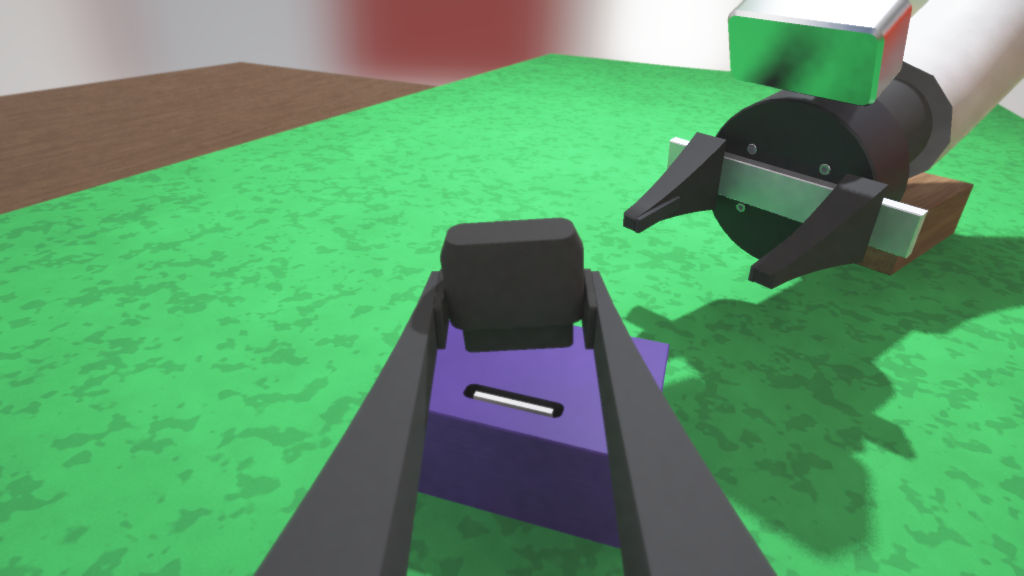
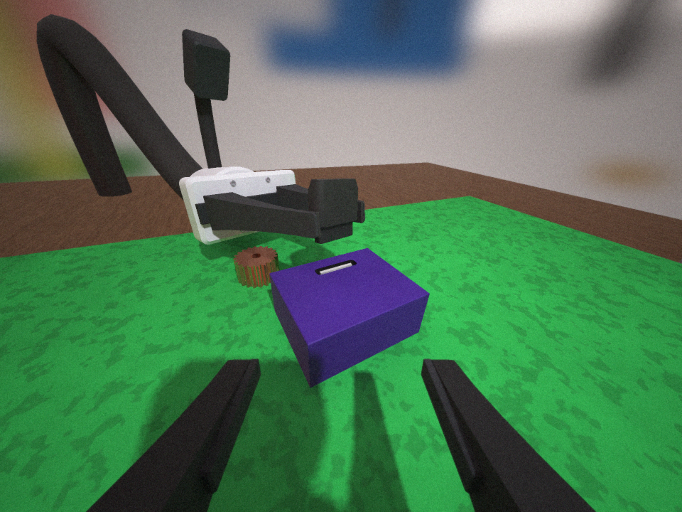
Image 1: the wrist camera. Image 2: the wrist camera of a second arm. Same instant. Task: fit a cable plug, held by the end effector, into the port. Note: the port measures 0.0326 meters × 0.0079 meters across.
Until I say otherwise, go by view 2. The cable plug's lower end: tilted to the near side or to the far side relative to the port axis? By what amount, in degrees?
10° to the near side

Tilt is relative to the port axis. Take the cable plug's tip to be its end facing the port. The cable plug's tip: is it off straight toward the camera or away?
Toward, by 10°.

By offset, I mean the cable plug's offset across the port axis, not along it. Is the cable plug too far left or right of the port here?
left

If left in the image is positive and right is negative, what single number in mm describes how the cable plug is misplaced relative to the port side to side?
+1.6 mm

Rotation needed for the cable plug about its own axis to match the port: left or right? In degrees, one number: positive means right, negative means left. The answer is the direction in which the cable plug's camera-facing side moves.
-17
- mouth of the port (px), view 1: [513, 400]
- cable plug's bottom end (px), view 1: [519, 342]
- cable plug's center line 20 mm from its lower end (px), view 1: [514, 287]
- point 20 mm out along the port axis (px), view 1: [516, 347]
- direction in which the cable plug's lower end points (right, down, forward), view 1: [0.07, 0.81, 0.59]
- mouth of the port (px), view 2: [336, 266]
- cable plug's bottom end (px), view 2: [334, 238]
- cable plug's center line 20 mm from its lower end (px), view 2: [334, 208]
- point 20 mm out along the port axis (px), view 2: [337, 242]
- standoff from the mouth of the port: 22.7 mm
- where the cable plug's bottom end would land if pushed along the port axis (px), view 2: [334, 266]
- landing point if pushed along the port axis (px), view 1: [515, 403]

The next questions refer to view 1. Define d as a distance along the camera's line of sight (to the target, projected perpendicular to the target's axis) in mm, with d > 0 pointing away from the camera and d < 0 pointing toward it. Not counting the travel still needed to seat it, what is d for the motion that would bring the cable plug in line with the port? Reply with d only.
1.5

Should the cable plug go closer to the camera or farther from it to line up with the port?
Farther
